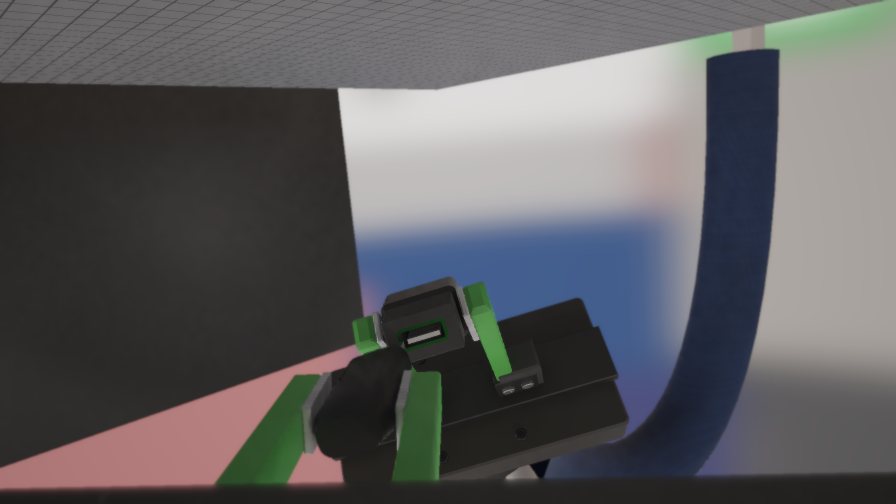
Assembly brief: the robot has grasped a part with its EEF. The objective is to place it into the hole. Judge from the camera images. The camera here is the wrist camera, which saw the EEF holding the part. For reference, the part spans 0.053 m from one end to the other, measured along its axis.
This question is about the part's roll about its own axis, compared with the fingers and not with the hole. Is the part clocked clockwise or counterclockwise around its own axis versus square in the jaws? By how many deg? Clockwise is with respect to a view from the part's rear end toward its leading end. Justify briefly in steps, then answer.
Across its leading end, its midline runs from [366, 360] to [405, 348]
Square in the fingers, that would run from [365, 354] to [406, 353]
So it's rolled about 17° counterclockwise
Answer: 17 degrees counterclockwise
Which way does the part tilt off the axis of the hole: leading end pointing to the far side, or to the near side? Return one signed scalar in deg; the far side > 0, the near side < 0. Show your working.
If it were straight, the part would be seen about 20° from end-on
It's seen about 19° from end-on
Its rear end leans 20 - 19 = 1° to the near side, so its leading end points to the far side
Answer: 1
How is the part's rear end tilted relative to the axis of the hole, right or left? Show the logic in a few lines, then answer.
Leading end at [385, 354]
50 mm back along its center line: [351, 429]
If it were straight, that would be at [360, 436]
The difference has a component of 10.0 px left
At about 4.95 px/mm, that's 10.0 / 4.95 = 2.0 mm
Its rear end leans asin(2.0 / 50) = 2° that way, so its leading end points right
Answer: left
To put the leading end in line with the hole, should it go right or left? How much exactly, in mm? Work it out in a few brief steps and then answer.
Leading end at [385, 354], hole at [422, 334]
Gap along the axis ≈ 1.6 mm
Pushed straight in, it lands at [386, 352]
Its miss has a component of 31.6 px left
Scale that way ≈ 3.48 px/mm
Offset = 31.6 / 3.48 = 9.1 mm
Answer: 9.1 mm right
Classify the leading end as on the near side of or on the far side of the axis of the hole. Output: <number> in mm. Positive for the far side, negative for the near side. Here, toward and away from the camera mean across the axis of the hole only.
7.4
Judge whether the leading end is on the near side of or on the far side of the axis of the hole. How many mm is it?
7.4 mm to the far side
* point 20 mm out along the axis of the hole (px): [419, 358]
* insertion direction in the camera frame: [0.00, -0.17, 0.99]
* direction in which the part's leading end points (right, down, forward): [0.03, -0.13, 0.99]
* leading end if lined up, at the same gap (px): [422, 336]
